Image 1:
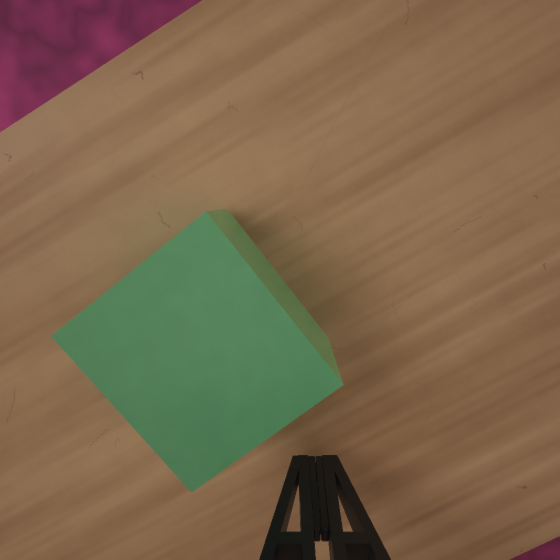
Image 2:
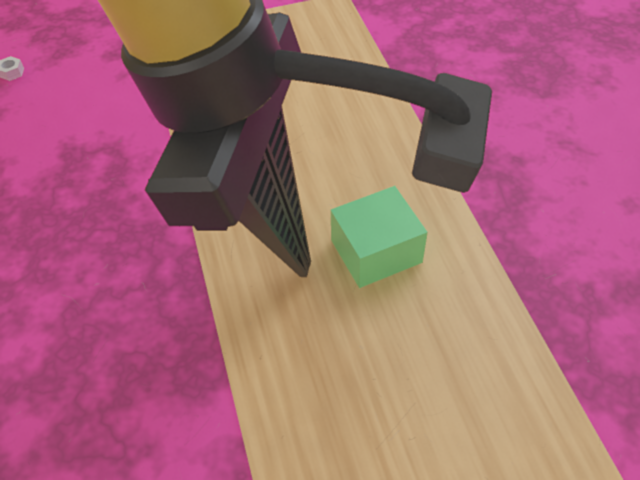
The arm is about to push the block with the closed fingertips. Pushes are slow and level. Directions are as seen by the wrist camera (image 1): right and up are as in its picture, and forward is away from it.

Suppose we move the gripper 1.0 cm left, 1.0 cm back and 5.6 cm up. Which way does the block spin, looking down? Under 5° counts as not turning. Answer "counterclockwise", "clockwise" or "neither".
counterclockwise
